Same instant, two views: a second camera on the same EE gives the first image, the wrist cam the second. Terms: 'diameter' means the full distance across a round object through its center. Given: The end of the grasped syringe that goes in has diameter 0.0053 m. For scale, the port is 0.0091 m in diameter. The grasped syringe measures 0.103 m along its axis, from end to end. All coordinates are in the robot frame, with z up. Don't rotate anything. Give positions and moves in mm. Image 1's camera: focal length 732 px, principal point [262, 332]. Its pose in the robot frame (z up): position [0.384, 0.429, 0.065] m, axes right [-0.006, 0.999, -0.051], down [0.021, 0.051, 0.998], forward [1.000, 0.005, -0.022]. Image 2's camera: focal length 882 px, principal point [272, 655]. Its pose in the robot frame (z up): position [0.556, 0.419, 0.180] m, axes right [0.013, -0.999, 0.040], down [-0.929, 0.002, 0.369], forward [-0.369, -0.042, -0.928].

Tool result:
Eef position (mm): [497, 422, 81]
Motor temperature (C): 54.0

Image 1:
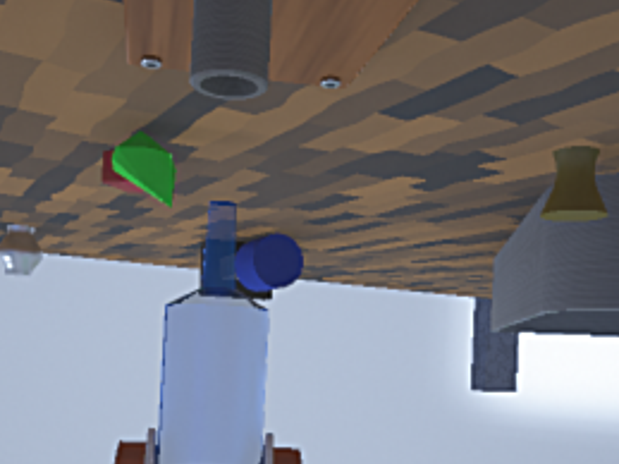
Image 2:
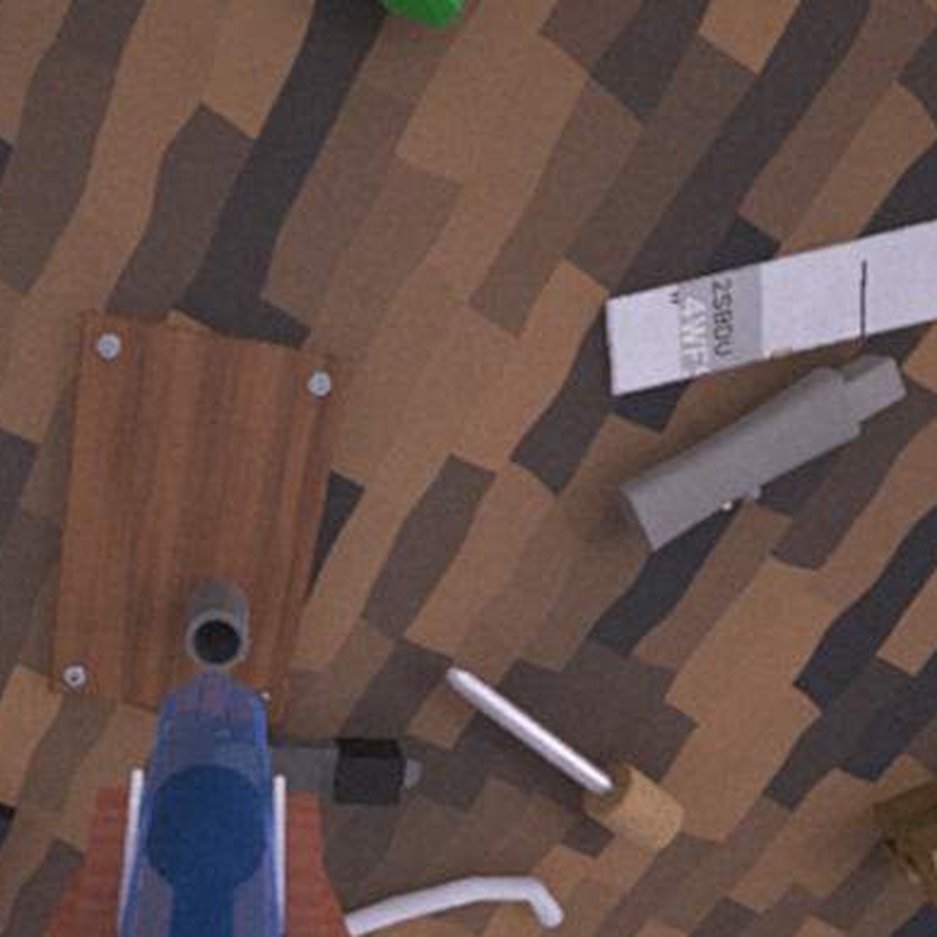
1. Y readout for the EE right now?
422 mm

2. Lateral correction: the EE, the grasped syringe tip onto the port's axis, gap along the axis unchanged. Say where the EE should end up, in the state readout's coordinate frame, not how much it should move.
[497, 422, 81]

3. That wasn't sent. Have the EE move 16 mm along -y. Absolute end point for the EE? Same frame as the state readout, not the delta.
[497, 406, 81]
